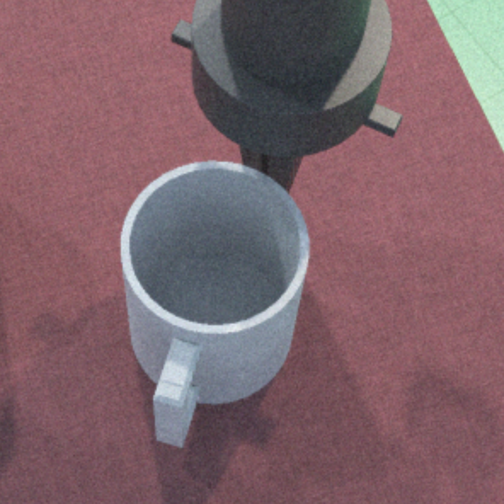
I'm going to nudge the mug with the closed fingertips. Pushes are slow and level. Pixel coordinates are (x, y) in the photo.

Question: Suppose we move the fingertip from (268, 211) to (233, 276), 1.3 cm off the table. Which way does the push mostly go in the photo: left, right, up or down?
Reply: down

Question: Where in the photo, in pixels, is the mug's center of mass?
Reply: (208, 306)

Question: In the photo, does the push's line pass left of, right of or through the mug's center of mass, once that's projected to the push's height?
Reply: Through it

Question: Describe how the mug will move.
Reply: It slides along with almost no turn.
